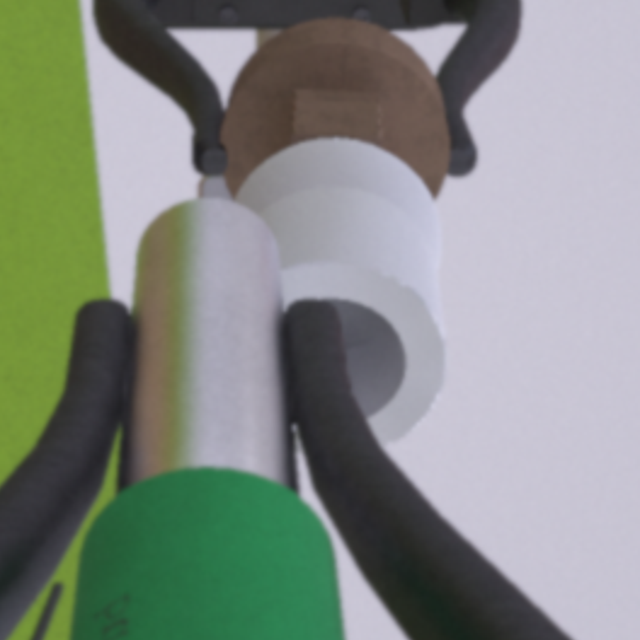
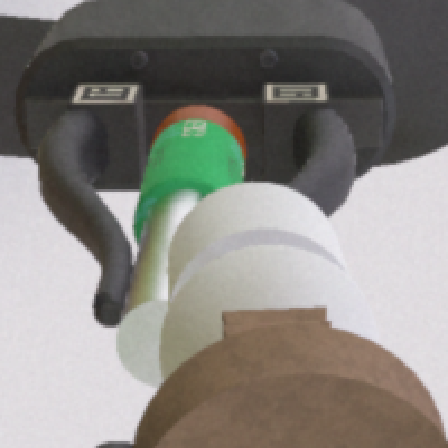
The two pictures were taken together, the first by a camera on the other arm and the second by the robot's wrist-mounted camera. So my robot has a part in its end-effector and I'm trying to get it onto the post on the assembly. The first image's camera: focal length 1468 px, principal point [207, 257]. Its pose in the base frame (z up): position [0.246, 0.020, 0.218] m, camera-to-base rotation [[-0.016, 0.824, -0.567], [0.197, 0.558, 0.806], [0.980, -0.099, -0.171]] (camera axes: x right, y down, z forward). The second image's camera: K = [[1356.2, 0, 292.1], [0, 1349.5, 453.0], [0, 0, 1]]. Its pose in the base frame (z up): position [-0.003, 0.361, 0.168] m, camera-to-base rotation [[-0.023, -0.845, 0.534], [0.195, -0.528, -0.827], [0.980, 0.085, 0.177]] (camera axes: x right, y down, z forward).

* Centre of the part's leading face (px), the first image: [331, 363]
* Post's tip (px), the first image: [207, 262]
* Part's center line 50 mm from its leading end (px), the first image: [333, 205]
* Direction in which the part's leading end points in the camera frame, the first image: [-0.08, 0.44, -0.89]
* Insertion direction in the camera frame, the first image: [0.00, 0.47, -0.88]
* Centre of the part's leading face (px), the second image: [254, 265]
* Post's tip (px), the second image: [165, 345]
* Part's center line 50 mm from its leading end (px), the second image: [276, 392]
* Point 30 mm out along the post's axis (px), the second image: [151, 426]
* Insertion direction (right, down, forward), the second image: [-0.01, -0.51, 0.86]
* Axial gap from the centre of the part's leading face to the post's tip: 0.1 cm
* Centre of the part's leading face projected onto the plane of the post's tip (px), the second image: [254, 262]
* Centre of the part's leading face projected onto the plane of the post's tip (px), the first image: [332, 369]

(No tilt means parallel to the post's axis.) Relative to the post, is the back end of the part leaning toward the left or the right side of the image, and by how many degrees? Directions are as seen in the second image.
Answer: Toward the right side, 4 degrees

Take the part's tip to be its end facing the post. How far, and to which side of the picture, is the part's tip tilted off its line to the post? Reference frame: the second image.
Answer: 4° to the left

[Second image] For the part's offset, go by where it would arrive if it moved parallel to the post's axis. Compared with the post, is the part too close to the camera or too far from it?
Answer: Too close

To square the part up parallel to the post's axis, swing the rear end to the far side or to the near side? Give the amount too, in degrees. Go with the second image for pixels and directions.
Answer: Far side, 2°

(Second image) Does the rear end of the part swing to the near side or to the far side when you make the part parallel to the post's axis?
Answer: Far side

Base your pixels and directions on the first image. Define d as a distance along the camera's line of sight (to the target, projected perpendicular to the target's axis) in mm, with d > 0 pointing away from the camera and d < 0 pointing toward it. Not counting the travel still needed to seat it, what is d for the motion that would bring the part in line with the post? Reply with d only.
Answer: -17

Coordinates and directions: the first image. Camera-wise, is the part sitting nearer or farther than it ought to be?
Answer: farther
